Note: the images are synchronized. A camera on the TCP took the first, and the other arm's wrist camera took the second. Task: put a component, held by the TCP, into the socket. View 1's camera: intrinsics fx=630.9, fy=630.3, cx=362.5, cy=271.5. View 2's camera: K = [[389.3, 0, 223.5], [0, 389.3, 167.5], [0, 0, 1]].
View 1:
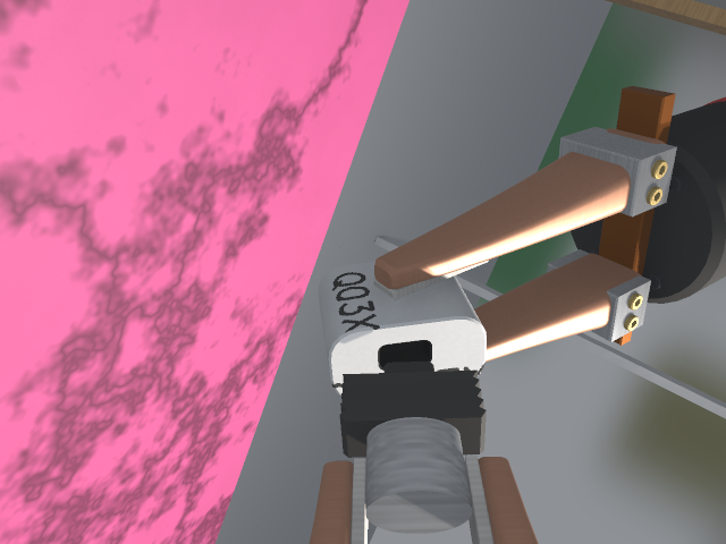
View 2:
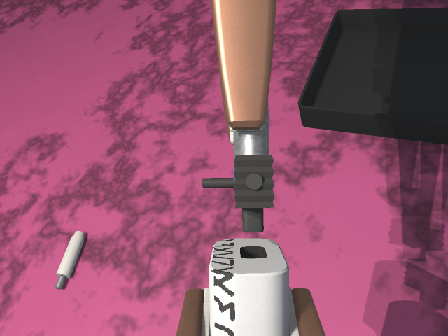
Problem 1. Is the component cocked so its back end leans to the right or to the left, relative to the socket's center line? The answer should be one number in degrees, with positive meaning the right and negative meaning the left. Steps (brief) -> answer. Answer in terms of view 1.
Tip at (408, 371)
30 mm back along its center line: (415, 473)
If it were straight, that would be at (441, 471)
The difference has a component of 25.0 px to the left
At about 5.42 px/mm, that's 25.0 / 5.42 = 4.6 mm
Its back end leans asin(4.6 / 30) = 9° that way, so its tip points to the right
Final answer: -9
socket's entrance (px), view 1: (405, 355)
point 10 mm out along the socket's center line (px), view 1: (414, 382)
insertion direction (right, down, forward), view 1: [-0.14, -0.47, 0.87]
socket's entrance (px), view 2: (253, 252)
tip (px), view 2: (252, 231)
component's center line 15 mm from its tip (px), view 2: (251, 180)
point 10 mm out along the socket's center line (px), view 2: (252, 218)
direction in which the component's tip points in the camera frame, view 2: [0.01, 0.99, -0.10]
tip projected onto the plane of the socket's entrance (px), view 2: (253, 251)
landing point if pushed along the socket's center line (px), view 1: (403, 355)
